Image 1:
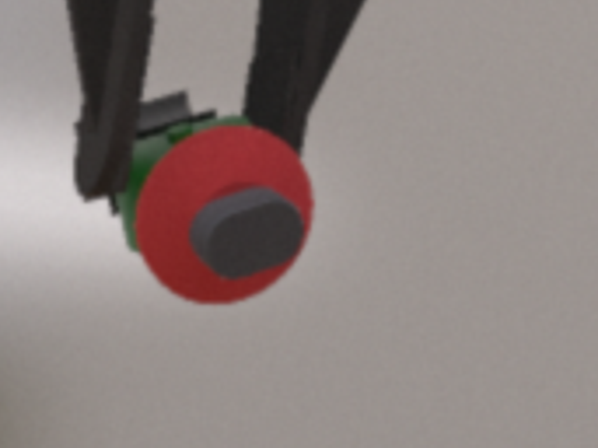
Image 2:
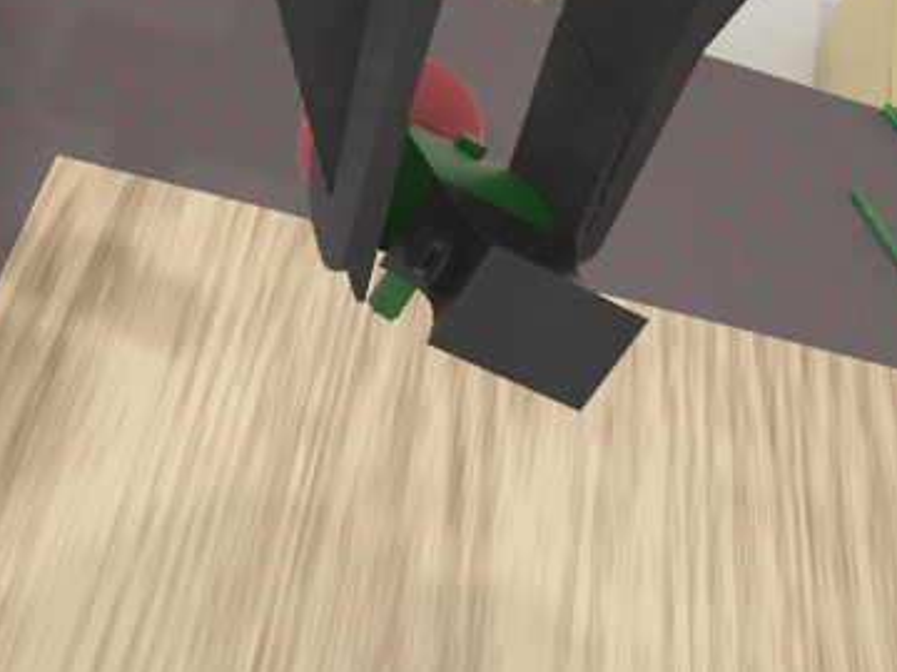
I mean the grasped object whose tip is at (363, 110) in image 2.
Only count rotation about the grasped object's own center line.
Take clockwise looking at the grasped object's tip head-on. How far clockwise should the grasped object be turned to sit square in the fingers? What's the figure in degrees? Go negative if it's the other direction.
+26
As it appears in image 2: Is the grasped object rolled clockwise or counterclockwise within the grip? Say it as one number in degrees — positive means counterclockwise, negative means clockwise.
-26
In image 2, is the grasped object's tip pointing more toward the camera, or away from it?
away
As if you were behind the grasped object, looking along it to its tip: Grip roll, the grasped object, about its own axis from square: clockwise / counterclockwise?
clockwise
